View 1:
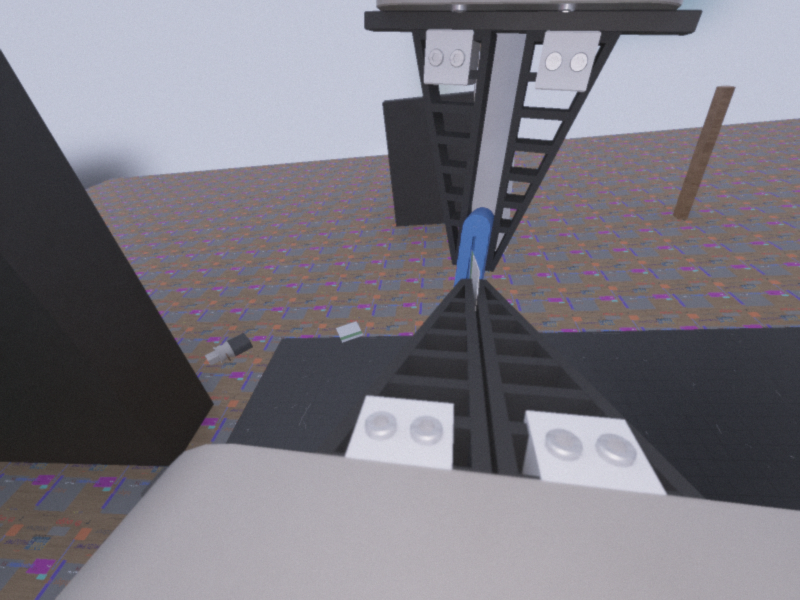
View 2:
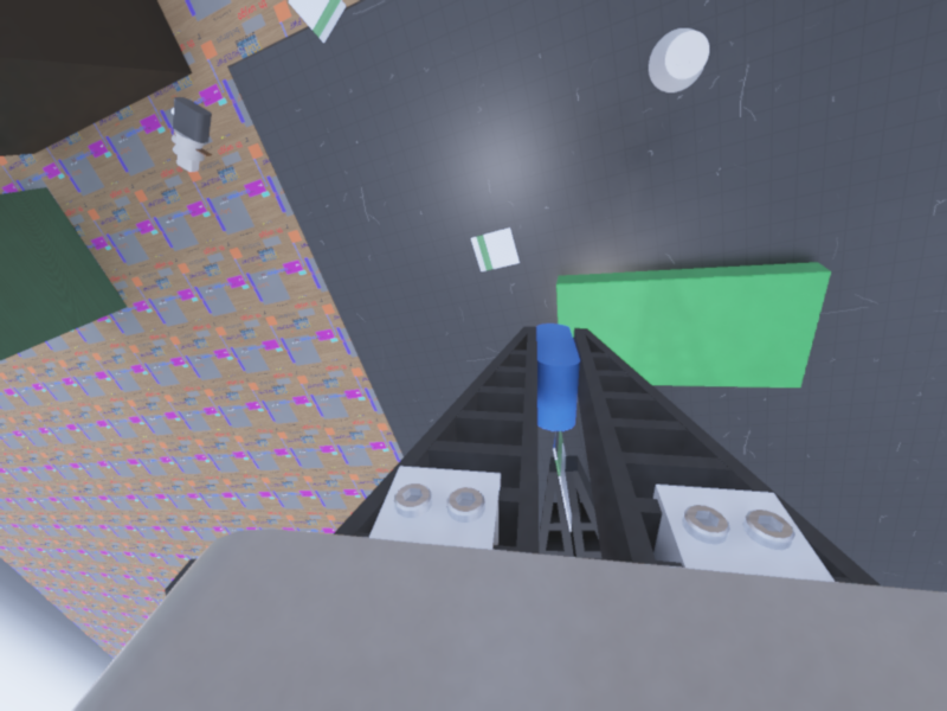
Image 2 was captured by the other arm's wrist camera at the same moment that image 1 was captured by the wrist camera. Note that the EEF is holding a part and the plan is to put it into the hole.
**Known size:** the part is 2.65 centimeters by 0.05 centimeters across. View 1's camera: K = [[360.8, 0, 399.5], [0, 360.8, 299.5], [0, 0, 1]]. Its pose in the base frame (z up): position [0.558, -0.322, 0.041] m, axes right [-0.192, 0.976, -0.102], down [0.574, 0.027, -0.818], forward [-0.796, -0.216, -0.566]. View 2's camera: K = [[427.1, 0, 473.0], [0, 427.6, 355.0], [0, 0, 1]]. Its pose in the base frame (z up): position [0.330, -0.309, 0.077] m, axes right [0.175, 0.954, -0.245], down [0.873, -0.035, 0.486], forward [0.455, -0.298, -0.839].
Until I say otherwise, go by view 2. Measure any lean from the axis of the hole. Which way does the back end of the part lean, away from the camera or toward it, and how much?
Toward the camera, 3 degrees.
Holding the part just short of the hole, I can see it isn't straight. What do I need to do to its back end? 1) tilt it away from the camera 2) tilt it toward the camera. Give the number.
1
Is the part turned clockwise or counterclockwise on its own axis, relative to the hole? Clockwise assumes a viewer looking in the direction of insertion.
counterclockwise
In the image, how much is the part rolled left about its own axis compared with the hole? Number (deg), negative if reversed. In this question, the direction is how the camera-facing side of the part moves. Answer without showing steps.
5
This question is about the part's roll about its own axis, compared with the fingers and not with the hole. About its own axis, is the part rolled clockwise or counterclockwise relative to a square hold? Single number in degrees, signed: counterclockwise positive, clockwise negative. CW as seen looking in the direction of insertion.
0
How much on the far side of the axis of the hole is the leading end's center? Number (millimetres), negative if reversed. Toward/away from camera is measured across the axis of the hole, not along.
1.8
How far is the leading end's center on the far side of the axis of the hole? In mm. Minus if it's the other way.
1.8
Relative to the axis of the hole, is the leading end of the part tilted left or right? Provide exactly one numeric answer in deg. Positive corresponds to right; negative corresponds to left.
-13
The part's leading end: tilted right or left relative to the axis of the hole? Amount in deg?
left, 13°
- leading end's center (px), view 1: (469, 279)
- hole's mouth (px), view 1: (469, 265)
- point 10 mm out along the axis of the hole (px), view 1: (465, 272)
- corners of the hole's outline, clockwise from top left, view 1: (473, 236), (475, 236), (466, 292), (463, 292)
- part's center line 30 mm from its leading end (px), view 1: (475, 306)
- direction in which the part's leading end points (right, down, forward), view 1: [0.10, -0.37, 0.92]
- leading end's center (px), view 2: (555, 430)
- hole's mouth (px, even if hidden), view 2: (551, 398)
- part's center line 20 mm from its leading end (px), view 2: (566, 482)
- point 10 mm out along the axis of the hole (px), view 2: (550, 425)
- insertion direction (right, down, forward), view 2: [-0.01, -0.95, -0.31]
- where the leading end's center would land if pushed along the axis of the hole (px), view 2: (557, 396)
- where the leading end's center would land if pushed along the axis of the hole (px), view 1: (473, 269)
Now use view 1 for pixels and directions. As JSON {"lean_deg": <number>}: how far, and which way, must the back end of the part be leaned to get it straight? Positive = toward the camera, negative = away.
{"lean_deg": -7}
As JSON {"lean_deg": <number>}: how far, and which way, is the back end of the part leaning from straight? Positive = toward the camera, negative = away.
{"lean_deg": 7}
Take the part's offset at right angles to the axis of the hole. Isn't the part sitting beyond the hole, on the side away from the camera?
Yes
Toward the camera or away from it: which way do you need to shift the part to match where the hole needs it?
Toward
